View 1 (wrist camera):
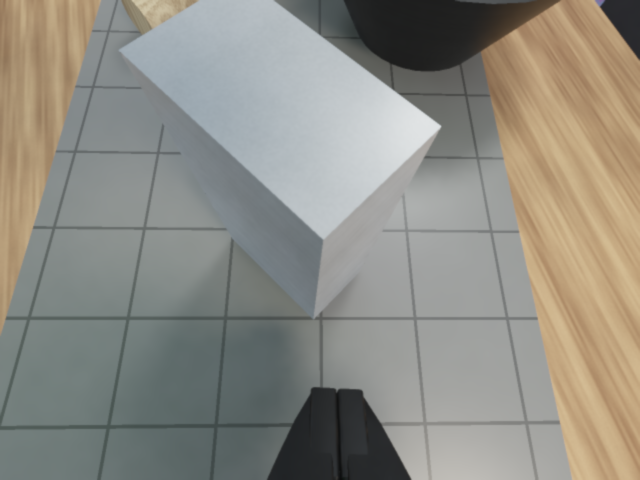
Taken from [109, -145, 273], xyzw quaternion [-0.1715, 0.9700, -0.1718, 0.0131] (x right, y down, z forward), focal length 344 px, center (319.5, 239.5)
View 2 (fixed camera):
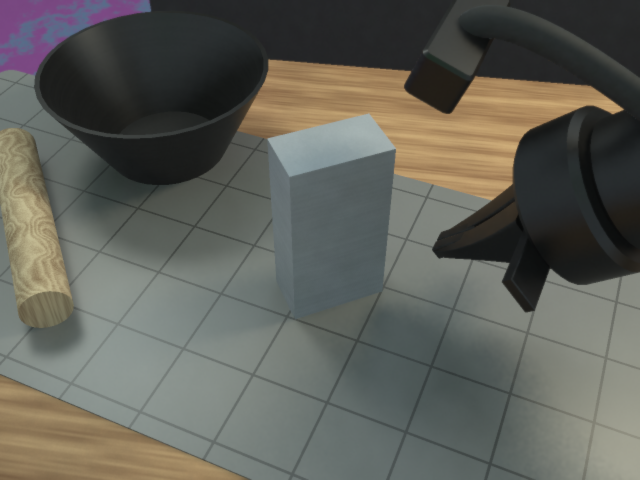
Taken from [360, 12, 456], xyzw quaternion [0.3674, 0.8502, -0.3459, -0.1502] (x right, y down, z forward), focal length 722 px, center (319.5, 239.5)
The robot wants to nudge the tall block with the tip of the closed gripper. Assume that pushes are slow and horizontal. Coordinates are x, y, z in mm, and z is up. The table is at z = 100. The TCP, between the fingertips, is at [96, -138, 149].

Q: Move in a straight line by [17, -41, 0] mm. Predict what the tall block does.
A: It slides, and turns counterclockwise by about 5° (seen from above).

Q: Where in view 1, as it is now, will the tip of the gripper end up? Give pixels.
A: [328, 266]

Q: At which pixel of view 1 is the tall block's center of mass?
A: [289, 207]

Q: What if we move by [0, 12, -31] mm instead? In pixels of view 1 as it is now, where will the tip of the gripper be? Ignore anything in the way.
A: [320, 419]

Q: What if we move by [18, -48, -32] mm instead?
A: [327, 268]

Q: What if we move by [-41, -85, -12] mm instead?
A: [487, 226]

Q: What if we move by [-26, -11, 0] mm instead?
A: [421, 392]

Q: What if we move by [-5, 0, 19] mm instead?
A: [357, 407]
